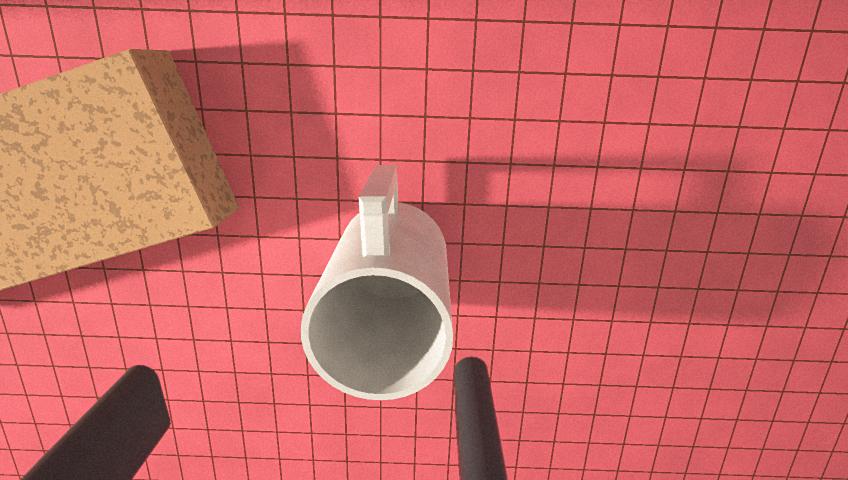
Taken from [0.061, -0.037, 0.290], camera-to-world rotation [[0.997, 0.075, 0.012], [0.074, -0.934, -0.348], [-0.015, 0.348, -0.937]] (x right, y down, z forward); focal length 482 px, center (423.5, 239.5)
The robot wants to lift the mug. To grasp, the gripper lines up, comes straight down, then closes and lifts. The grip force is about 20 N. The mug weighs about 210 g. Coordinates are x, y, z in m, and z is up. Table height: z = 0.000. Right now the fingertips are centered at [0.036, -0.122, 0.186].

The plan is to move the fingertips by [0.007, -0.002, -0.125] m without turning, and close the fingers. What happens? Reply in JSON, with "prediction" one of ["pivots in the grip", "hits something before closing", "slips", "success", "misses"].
{"prediction": "success"}

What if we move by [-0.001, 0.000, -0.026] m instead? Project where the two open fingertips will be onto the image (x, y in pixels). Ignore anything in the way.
[204, 344] and [447, 337]

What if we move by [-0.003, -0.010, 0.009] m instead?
[142, 451] and [442, 445]
